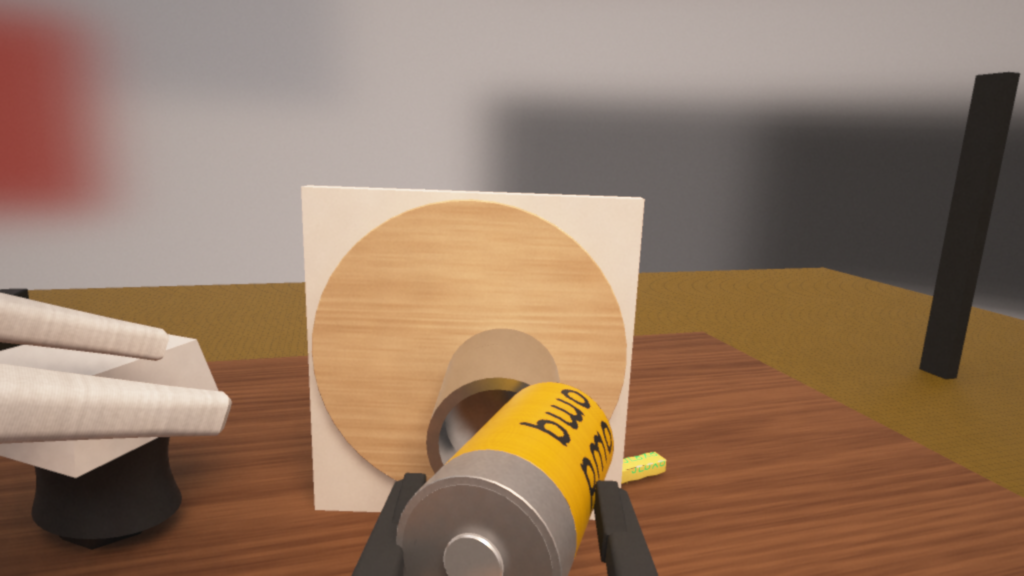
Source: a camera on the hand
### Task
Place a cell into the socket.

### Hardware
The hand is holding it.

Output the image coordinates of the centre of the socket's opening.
[497, 444]
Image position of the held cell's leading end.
[555, 439]
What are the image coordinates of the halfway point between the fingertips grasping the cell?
[510, 490]
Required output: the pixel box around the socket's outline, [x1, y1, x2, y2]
[439, 389, 556, 497]
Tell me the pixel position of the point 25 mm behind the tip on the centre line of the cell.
[529, 477]
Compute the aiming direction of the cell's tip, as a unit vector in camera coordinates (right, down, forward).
[0.31, -0.13, 0.94]
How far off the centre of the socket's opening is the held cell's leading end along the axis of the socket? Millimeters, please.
7 mm
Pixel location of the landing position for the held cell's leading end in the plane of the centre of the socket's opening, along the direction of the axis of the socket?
[553, 427]
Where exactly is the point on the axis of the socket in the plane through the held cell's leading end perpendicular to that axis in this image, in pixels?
[496, 457]
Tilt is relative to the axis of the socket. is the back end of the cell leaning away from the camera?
no
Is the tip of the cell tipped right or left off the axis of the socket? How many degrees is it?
17° right
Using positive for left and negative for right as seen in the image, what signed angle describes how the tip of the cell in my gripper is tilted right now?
-17°
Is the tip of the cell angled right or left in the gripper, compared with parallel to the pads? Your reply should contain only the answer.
right
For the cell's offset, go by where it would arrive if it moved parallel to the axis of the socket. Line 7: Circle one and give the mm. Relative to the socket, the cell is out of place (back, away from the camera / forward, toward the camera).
Forward, toward the camera, 5 mm
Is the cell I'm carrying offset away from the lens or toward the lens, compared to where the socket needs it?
It's offset toward the lens.
